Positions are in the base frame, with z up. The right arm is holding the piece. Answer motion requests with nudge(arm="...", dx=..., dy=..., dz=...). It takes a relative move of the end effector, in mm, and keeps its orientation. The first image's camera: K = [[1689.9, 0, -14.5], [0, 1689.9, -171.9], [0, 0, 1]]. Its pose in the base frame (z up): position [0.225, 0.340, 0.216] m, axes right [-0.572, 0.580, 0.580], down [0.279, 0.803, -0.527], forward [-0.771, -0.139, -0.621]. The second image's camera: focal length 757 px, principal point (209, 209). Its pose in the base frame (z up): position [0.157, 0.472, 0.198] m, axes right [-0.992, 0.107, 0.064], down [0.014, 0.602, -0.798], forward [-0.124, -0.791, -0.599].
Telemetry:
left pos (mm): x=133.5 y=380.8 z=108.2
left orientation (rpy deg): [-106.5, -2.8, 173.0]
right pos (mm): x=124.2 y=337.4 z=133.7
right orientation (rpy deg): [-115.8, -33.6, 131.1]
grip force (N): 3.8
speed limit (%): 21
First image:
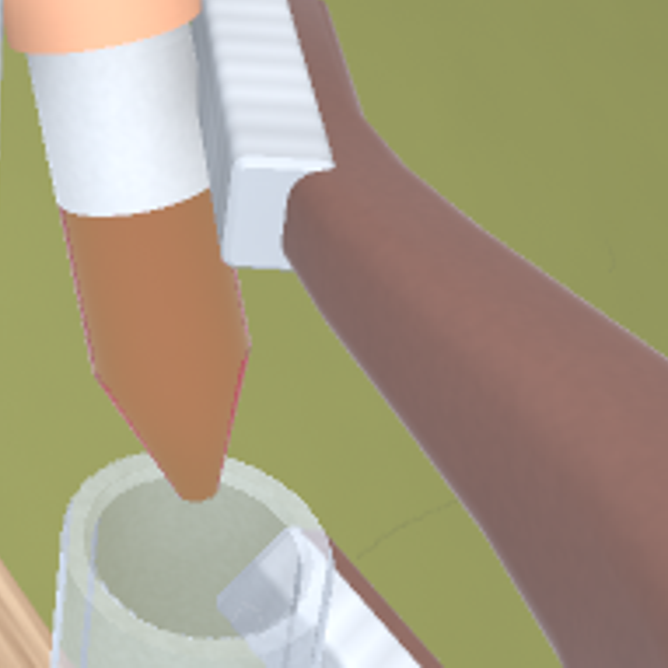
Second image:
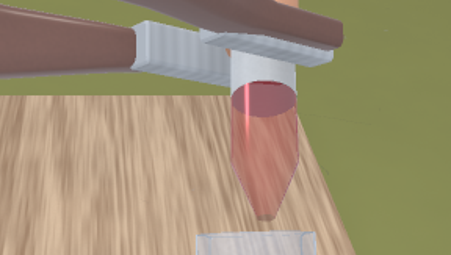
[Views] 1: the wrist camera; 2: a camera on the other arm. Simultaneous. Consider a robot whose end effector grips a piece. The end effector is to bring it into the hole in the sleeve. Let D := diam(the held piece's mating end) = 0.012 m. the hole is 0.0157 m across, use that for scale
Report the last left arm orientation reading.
[-106.5, -2.8, 173.0]
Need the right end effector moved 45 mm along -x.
nudge(arm="right", dx=-45.0, dy=0.0, dz=0.0)
